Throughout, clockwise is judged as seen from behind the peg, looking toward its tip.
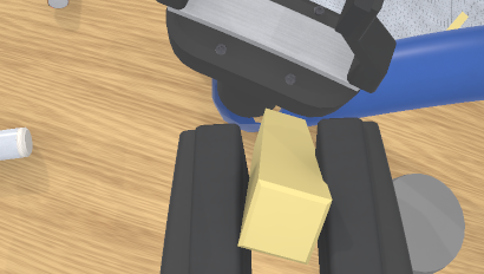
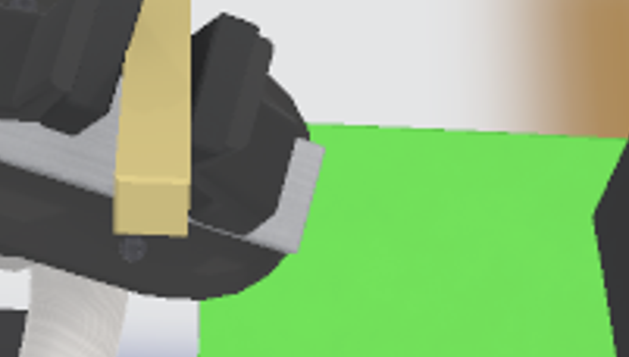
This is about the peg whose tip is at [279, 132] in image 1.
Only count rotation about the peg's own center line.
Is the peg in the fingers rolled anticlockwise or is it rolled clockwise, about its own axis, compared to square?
clockwise
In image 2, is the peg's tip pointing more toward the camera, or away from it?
toward
